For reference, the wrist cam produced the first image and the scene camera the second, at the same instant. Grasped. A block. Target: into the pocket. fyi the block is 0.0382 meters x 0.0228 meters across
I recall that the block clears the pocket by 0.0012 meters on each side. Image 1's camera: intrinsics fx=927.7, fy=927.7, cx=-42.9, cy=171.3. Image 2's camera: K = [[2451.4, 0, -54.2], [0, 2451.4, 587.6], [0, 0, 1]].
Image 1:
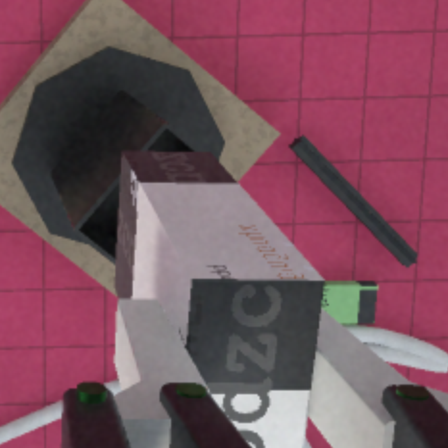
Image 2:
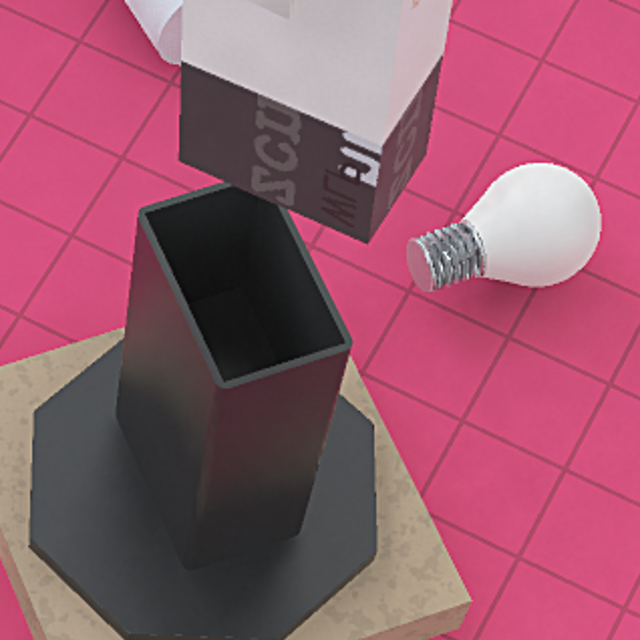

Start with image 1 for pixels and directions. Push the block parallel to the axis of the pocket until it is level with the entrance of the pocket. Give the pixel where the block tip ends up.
[136, 189]
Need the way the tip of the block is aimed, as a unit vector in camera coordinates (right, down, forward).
[0.03, -0.29, 0.96]
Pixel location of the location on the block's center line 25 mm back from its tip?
[180, 255]
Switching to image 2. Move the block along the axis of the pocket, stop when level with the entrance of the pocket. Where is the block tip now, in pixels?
[278, 267]
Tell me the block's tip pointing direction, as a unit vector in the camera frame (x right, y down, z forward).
[0.07, 0.47, 0.88]
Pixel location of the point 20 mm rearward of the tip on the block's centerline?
[308, 87]
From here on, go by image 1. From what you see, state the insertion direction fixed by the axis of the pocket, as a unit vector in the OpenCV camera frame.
[0.01, -0.21, 0.98]
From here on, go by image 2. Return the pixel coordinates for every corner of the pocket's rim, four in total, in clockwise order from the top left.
[144, 213], [263, 176], [346, 342], [223, 382]
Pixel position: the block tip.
[301, 159]
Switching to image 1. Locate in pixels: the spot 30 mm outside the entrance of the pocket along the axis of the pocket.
[175, 231]
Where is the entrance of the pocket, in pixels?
[153, 204]
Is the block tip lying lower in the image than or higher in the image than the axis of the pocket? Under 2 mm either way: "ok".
Higher
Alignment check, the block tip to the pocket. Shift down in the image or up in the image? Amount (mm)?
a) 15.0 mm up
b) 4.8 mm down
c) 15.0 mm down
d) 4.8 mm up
b
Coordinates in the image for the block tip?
[160, 220]
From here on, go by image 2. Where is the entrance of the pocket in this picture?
[243, 277]
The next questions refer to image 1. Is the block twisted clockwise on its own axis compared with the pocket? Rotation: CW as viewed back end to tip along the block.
No
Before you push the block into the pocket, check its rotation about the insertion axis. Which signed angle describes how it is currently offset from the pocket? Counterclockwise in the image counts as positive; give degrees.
+38.5°
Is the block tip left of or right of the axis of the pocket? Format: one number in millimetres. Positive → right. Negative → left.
-5.4
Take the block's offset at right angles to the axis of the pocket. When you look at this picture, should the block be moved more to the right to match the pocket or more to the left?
right
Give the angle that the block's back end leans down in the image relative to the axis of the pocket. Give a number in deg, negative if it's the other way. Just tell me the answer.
4.6
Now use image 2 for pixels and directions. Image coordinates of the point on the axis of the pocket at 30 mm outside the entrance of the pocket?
[260, 189]
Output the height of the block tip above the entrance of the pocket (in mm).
36.3
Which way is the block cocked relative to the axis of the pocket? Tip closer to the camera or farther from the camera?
Closer
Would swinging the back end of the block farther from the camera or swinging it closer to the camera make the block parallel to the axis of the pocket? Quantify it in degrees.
2.4° closer
